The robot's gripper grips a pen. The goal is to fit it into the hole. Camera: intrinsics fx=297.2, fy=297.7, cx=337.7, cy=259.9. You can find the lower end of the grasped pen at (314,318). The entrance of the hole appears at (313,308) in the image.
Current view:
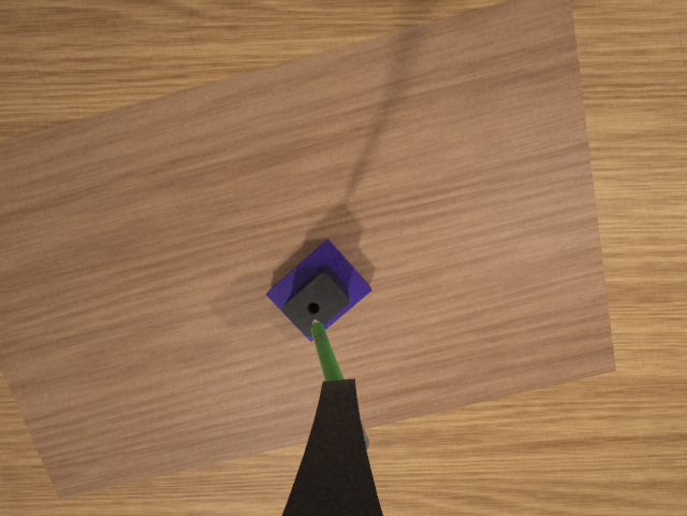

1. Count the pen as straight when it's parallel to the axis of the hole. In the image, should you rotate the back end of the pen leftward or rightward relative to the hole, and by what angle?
Leftward, 10°
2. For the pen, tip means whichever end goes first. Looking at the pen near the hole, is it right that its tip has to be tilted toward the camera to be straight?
Yes
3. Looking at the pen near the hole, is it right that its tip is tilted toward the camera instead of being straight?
No
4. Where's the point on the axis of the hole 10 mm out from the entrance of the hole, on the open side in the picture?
(312,312)
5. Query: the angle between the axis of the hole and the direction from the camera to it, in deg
18
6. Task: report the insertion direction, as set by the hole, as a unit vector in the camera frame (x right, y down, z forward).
[0.00, -0.15, 0.99]
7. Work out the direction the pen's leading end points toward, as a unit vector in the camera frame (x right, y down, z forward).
[-0.19, -0.14, 0.97]
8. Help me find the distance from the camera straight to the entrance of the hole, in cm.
24.6 cm
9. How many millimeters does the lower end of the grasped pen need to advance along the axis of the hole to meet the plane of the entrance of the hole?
Unclear from this far: about 4 to 29 mm. A closer look would settle it.
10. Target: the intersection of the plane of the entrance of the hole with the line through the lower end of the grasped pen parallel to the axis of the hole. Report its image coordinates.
(316,308)
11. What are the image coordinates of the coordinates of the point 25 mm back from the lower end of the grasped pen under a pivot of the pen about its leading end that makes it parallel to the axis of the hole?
(311,332)
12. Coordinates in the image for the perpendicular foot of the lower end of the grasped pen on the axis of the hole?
(310,319)
